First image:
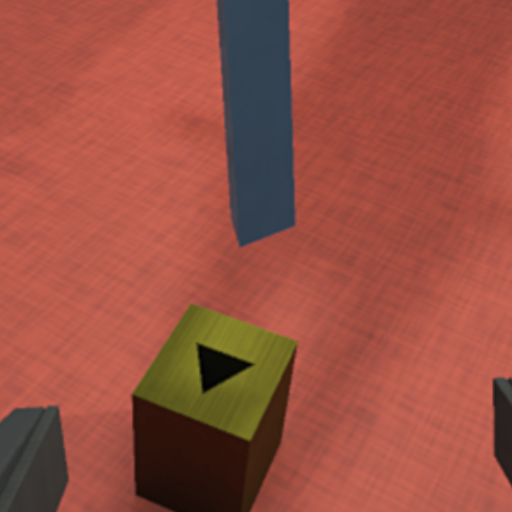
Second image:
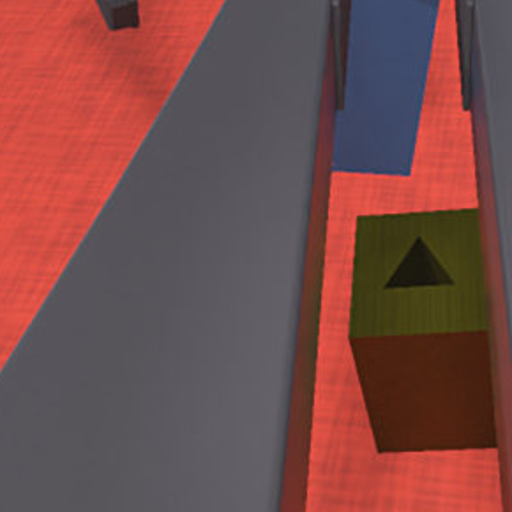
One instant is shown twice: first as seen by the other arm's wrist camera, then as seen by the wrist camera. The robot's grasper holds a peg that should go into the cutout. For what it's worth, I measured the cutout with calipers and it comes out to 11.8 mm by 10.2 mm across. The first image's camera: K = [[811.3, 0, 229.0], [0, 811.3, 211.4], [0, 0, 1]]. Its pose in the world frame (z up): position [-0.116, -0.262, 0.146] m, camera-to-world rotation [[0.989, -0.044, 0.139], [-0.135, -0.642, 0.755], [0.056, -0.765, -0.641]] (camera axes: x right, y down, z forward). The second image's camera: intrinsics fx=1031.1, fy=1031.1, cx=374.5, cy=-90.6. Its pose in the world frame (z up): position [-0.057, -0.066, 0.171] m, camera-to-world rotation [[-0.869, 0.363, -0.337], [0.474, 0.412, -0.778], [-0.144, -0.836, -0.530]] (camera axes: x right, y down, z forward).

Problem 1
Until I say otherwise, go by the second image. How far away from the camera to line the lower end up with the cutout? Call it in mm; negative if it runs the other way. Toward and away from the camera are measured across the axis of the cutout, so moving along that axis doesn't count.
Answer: 3.2

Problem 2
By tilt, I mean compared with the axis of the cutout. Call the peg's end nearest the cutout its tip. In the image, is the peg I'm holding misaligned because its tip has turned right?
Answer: No

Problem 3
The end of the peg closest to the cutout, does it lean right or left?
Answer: It leans left.

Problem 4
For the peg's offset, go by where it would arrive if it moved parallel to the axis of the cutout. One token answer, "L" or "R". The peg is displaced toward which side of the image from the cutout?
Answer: L

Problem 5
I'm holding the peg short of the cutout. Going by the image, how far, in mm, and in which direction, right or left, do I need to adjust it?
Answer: 3.7 mm, right

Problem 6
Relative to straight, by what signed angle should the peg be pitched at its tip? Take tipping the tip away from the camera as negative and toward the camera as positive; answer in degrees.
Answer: +14°

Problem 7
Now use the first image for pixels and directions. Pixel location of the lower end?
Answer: (255, 230)

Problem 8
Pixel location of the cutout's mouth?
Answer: (218, 366)

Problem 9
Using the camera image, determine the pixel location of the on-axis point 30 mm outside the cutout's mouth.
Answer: (227, 242)

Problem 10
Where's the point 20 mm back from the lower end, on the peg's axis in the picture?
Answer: (248, 107)

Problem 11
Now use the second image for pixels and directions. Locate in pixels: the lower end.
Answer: (371, 154)

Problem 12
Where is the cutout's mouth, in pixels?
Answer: (419, 269)

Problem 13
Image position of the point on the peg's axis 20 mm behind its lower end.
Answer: (381, 71)

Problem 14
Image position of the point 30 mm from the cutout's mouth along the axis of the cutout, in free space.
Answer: (394, 136)

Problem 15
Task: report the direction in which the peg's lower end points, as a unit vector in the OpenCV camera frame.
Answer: [-0.06, 0.71, 0.70]

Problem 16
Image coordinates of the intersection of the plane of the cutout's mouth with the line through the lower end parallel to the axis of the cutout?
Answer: (399, 290)

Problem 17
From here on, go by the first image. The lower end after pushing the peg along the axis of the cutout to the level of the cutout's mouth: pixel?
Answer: (242, 357)

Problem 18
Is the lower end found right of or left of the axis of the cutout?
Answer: right
